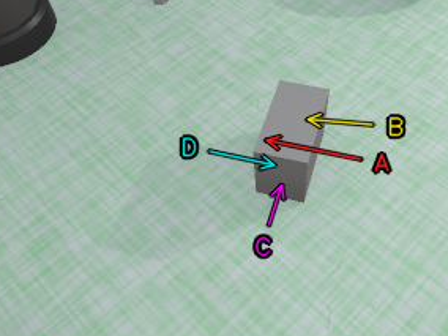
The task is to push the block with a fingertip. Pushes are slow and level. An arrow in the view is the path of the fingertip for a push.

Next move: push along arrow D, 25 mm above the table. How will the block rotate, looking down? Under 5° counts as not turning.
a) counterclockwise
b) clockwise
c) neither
a
